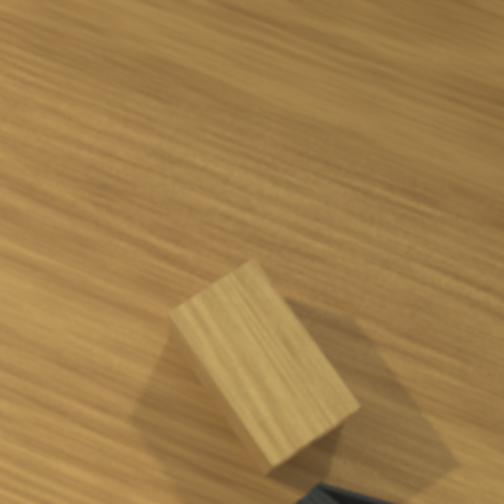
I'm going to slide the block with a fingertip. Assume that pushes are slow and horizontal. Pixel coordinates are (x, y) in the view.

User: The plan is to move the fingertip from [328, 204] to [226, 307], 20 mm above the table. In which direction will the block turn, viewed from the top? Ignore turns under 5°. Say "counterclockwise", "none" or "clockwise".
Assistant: counterclockwise
